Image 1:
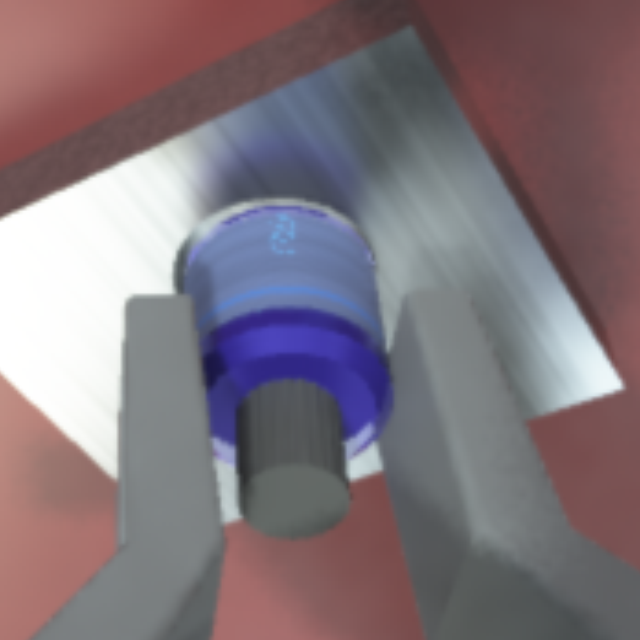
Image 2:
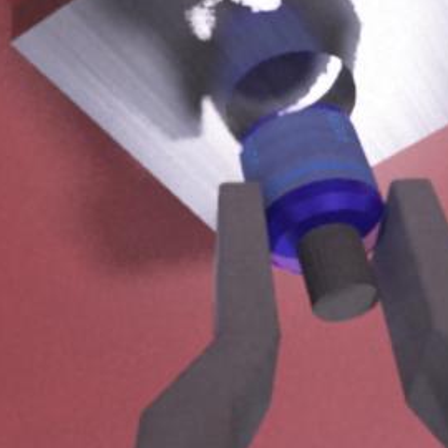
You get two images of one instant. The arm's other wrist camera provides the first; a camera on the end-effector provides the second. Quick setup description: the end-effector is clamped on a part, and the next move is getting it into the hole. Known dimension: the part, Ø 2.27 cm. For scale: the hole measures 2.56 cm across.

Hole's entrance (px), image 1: (273, 275)
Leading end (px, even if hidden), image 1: (278, 271)
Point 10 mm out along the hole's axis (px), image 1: (277, 333)
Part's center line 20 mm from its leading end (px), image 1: (286, 386)
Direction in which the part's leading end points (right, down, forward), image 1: [0.03, -0.63, 0.78]
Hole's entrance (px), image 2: (292, 106)
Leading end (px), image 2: (295, 138)
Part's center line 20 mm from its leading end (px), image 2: (321, 221)
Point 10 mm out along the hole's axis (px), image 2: (304, 141)
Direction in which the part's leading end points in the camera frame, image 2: [-0.18, -0.74, 0.64]
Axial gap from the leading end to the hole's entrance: 4.0 mm
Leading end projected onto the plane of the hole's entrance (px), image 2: (290, 124)
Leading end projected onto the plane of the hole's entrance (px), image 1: (276, 248)

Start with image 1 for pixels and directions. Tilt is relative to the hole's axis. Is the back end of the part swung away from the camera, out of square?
No

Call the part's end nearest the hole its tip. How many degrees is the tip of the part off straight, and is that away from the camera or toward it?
5°, away from the camera

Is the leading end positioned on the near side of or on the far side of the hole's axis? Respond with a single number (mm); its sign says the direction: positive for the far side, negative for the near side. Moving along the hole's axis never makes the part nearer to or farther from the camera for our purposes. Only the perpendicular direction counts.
-4.6

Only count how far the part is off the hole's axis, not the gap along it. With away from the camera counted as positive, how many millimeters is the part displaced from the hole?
-4.6 mm
